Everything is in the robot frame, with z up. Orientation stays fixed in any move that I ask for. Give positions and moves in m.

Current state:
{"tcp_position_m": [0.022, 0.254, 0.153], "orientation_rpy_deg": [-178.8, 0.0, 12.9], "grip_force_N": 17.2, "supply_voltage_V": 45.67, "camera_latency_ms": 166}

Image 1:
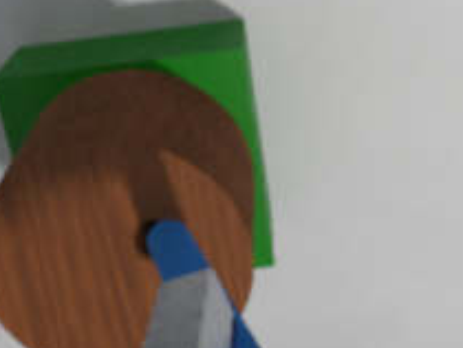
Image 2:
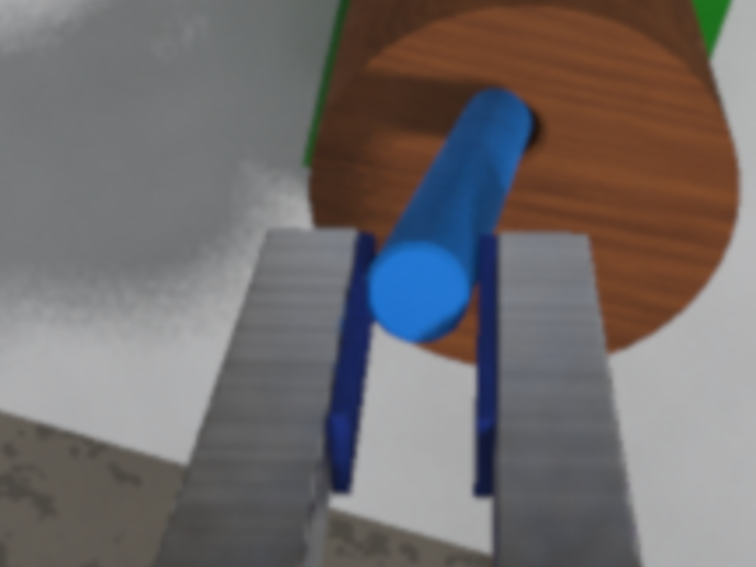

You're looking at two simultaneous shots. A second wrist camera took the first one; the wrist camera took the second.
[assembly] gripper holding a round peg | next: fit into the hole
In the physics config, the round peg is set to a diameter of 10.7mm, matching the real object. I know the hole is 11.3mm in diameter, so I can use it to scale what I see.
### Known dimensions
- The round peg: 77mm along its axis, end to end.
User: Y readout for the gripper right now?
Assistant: 0.254 m
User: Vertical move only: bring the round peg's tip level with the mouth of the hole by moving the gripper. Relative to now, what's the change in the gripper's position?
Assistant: [0.000, 0.000, -0.004]
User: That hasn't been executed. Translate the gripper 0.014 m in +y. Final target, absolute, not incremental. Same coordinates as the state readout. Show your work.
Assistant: Now at [0.022, 0.254, 0.153]
Move by [0.000, 0.014, 0.000]
x: 0.022 + 0.000 = 0.022
y: 0.254 + 0.014 = 0.268
z: 0.153 + 0.000 = 0.153
So: [0.022, 0.268, 0.153]
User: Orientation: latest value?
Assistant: [-178.8, 0.0, 12.9]
